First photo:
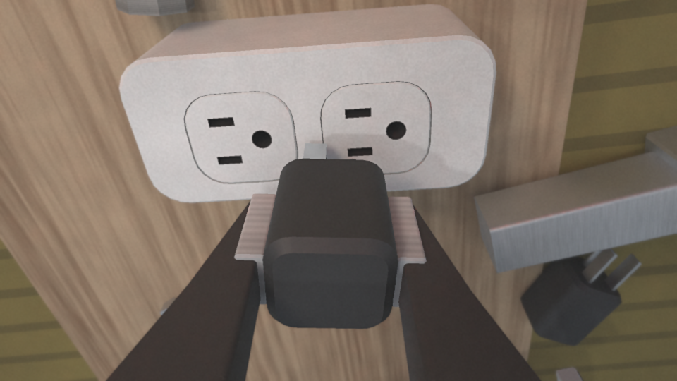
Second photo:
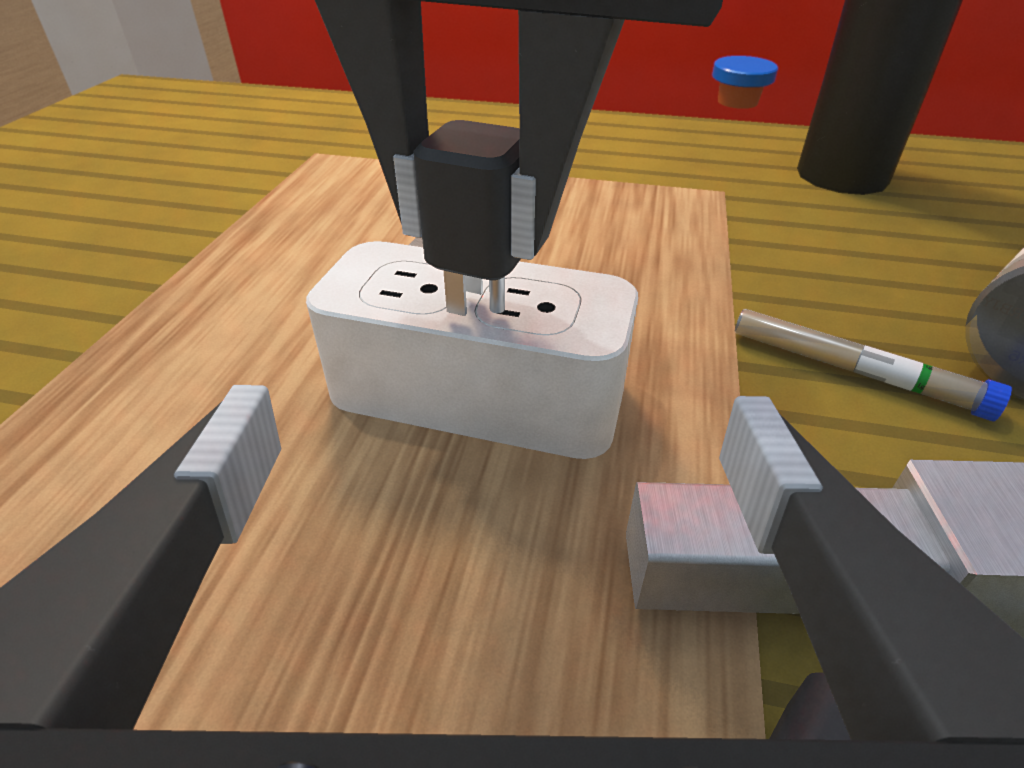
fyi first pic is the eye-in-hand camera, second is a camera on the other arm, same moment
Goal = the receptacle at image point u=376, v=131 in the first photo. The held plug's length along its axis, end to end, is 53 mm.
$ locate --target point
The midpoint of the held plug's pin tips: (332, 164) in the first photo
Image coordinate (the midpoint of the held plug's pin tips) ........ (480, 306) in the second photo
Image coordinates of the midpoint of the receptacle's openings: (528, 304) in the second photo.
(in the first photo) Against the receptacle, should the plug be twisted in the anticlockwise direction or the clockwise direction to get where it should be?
anticlockwise
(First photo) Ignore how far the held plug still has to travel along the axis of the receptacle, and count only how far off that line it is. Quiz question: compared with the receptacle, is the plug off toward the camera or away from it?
Away from it
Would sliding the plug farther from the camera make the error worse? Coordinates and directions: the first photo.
Yes
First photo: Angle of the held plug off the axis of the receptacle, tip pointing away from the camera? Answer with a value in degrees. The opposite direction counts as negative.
0
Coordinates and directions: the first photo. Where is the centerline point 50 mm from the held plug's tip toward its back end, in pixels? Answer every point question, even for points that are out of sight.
(330, 282)
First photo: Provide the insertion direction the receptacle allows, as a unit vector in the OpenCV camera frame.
[0.00, -0.54, 0.84]
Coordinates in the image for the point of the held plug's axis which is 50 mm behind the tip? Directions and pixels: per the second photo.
(474, 149)
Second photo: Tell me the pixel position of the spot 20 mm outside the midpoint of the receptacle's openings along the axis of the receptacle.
(530, 249)
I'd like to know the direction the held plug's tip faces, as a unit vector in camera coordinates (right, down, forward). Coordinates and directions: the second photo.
[0.00, 0.75, 0.67]
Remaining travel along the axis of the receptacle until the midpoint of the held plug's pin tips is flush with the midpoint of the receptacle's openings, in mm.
2.5 mm
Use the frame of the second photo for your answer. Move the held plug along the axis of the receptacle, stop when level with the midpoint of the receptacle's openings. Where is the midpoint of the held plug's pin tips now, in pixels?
(480, 312)
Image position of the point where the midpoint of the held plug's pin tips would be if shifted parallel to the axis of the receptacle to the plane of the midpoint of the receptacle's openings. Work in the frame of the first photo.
(332, 160)
